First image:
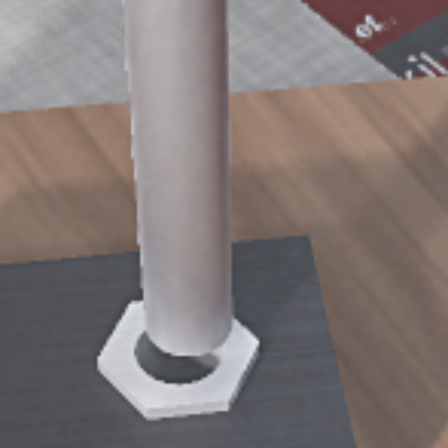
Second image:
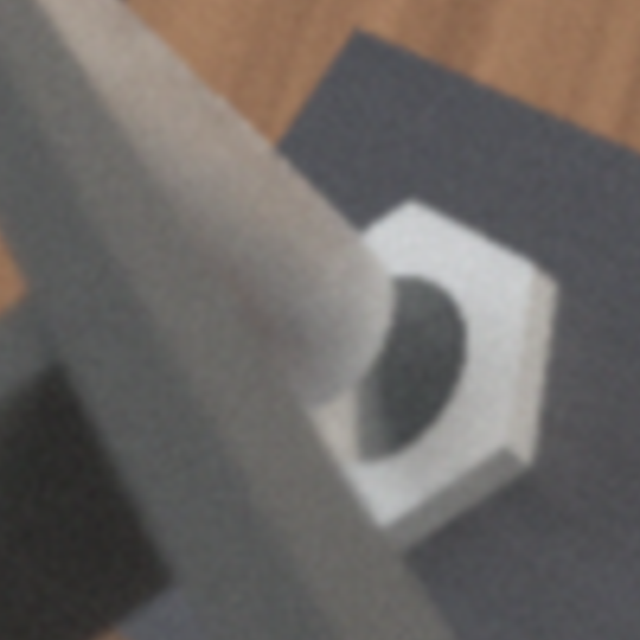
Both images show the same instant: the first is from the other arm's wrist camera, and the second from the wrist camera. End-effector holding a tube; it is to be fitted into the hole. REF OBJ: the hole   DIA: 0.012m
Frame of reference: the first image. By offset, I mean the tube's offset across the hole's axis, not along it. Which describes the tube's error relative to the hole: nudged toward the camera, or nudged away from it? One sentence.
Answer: It's nudged away from the camera.
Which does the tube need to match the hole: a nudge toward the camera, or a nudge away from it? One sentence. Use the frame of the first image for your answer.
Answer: It needs a nudge toward the camera.
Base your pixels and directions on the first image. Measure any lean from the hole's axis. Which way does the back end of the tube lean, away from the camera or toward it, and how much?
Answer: Toward the camera, 2.1 degrees.
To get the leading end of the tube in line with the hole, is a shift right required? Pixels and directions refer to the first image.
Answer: No
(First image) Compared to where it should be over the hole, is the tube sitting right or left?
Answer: right
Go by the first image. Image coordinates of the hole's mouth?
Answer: (179, 350)
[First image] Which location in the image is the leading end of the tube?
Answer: (189, 322)
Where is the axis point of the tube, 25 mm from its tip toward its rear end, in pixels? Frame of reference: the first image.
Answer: (183, 195)
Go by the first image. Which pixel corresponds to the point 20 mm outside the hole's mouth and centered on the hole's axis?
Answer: (175, 248)
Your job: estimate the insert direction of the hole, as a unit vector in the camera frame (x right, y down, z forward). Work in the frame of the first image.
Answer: [-0.08, 0.63, 0.77]
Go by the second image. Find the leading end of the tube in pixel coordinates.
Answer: (306, 326)
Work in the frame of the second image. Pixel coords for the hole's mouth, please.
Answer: (380, 368)
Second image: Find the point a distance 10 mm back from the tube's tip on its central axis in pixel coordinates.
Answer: (201, 223)
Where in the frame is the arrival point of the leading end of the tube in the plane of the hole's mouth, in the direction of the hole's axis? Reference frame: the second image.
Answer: (356, 370)
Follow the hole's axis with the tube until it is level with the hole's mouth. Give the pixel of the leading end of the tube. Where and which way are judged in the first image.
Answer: (189, 344)
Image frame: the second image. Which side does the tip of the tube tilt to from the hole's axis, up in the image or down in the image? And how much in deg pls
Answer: 2.1 deg down
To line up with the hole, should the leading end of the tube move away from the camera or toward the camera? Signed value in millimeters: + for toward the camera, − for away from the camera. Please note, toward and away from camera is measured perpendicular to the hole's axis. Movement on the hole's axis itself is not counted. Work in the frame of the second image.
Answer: 1.4
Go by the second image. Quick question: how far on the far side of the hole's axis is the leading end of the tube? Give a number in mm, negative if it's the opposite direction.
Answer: 1.4
